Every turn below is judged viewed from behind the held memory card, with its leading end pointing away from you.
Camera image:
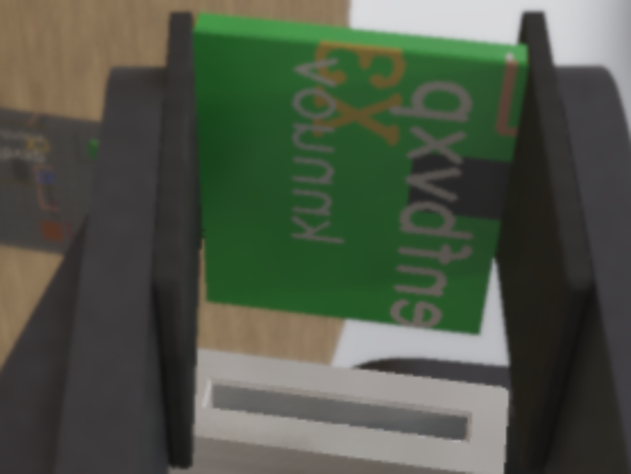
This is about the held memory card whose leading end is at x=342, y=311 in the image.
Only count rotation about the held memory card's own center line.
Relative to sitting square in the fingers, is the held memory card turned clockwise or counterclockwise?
clockwise
